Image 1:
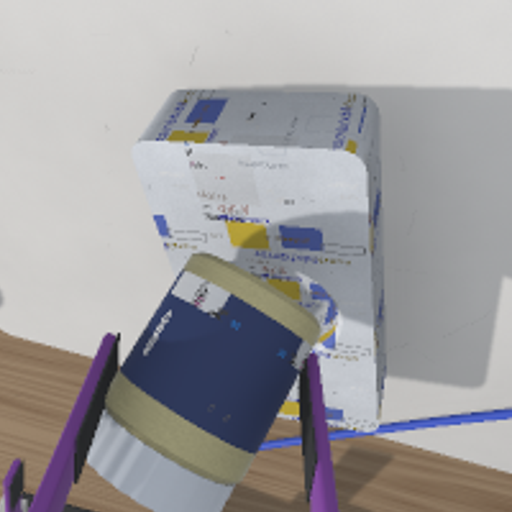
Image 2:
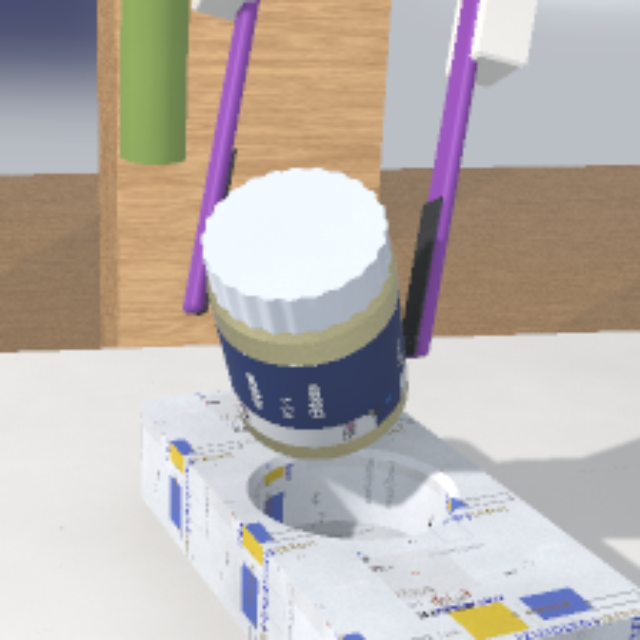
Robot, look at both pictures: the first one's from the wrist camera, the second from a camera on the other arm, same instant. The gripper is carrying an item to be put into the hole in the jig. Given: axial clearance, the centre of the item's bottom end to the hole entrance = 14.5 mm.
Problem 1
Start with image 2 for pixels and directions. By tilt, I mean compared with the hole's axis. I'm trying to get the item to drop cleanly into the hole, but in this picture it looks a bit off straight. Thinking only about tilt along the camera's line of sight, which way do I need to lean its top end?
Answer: Away from the camera

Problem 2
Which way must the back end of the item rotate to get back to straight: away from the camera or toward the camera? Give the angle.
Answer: Away from the camera, 30°

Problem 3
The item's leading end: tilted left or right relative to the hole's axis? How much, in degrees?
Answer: 8° right

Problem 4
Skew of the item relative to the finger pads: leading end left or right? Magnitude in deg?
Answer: 25° right

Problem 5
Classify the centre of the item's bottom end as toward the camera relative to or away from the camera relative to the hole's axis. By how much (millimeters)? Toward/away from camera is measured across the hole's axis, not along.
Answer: 29.8 mm away

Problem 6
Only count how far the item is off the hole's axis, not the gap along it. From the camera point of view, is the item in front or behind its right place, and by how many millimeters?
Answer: Behind, 29.8 mm
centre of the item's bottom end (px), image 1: (258, 288)
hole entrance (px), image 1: (268, 310)
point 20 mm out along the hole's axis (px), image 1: (253, 357)
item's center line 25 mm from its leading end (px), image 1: (217, 359)
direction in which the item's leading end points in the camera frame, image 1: [0.50, -0.82, 0.29]
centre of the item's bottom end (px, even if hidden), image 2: (323, 394)
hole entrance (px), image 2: (353, 489)
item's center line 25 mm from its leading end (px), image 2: (312, 336)
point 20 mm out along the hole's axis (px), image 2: (357, 419)
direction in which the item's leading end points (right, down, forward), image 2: [0.11, 0.62, 0.78]
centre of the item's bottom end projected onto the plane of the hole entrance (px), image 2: (320, 442)
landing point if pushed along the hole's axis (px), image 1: (270, 255)

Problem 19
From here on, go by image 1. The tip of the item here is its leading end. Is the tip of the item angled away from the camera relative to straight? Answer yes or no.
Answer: no

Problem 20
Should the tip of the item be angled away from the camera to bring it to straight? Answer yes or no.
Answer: yes

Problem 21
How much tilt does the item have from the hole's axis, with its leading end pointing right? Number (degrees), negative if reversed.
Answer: +11

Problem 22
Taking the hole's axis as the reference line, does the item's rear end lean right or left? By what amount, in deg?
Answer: 11° left
